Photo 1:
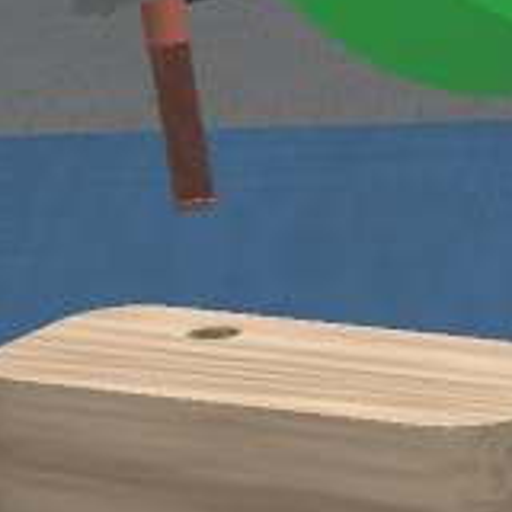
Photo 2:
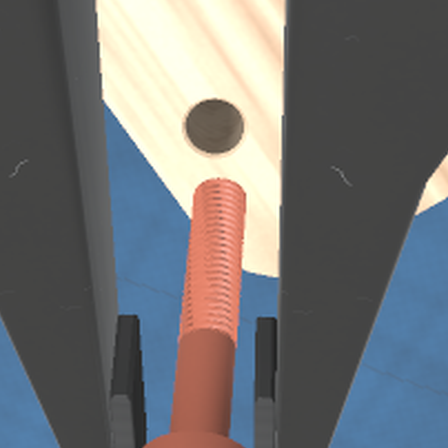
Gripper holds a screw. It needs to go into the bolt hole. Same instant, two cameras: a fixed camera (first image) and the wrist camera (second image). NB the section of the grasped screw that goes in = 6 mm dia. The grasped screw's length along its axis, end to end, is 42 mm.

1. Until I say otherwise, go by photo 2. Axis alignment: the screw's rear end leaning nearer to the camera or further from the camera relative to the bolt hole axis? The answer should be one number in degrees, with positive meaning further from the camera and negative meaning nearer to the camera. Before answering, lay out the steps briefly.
Tip at [220, 195]
30 mm back along its center line: [201, 413]
If it were straight, that would be at [209, 328]
The difference has a component of 95.8 px further from the camera
At about 8.99 px/mm, that's 95.8 / 8.99 = 10.7 mm
Its rear end leans asin(10.7 / 30) = 21° that way, so its tip points nearer to the camera
Answer: 21

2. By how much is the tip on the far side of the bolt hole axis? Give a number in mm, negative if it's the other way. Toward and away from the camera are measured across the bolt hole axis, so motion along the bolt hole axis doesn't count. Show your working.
Photo 2: tip at [220, 195], bolt hole at [214, 128]
Photo 1: tip at [196, 206], bolt hole at [213, 331]
Let g be the gap along the axis, d the offset away from photo 2's camera, and s the offset to the right in photo 2
s ≈ 1.3 mm
In photo 2 it looks 7.3 mm out along the axis: 0.38 g + 0.93 d - 0.01 s = 7.3
In photo 1 it looks 16.5 mm out along the axis: 0.97 g + 0.24 d - 0.09 s = 16.5
Solving: g = 16.9 mm, d = 1.0 mm
Answer: 1.0

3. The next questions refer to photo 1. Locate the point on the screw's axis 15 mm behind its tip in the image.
[177, 94]

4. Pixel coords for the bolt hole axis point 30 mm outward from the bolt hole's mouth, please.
[203, 109]

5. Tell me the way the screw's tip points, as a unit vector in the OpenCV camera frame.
[0.18, 0.98, -0.12]

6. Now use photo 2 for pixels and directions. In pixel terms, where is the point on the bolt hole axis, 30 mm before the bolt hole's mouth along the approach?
[204, 238]

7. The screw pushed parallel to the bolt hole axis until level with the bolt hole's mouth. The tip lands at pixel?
[225, 136]

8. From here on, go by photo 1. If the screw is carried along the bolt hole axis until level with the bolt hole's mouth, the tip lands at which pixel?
[202, 331]

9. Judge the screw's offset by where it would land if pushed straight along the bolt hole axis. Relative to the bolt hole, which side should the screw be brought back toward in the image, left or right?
Right

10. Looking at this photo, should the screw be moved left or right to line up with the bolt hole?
It should be moved right.
